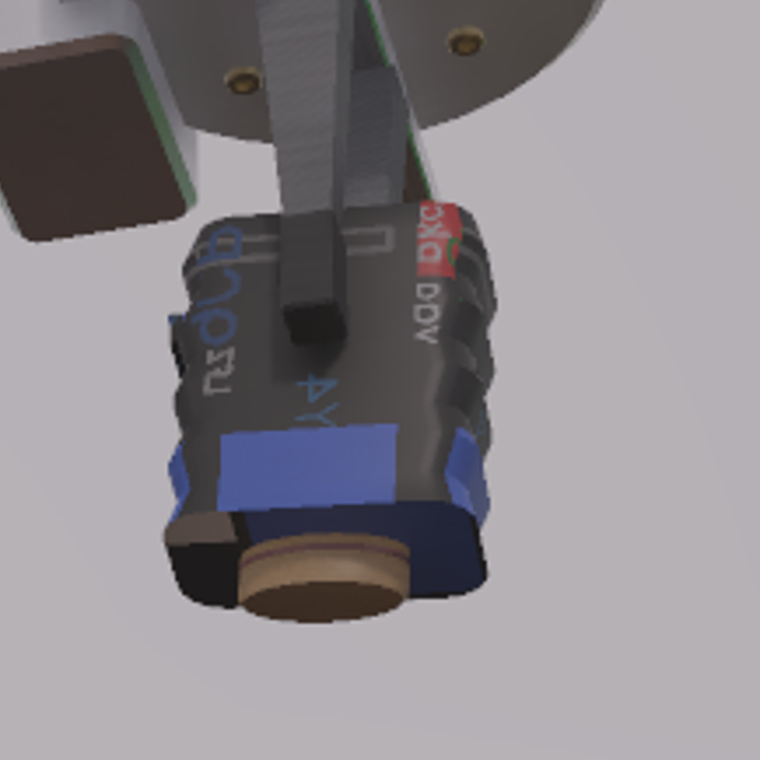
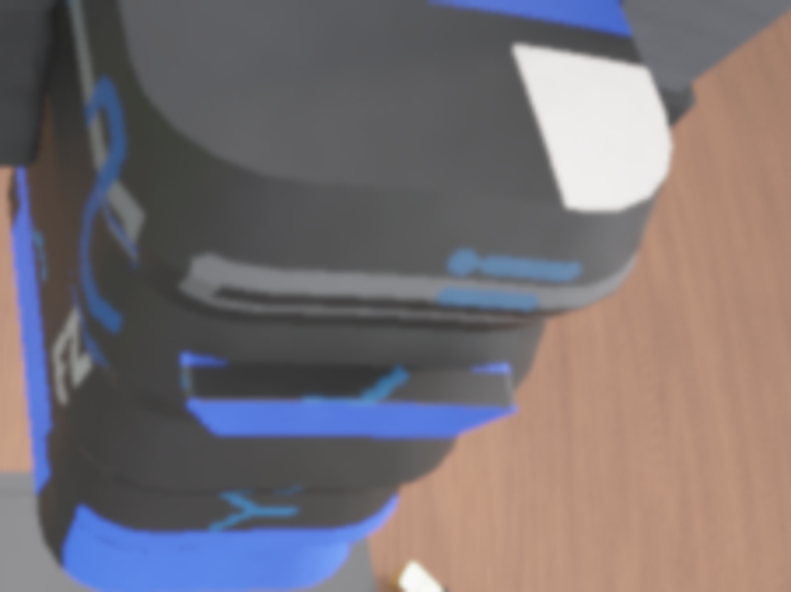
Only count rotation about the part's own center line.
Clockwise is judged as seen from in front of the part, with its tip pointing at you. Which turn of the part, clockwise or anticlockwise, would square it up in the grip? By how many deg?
4° anticlockwise

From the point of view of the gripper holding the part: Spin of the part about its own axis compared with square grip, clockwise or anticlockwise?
Anticlockwise
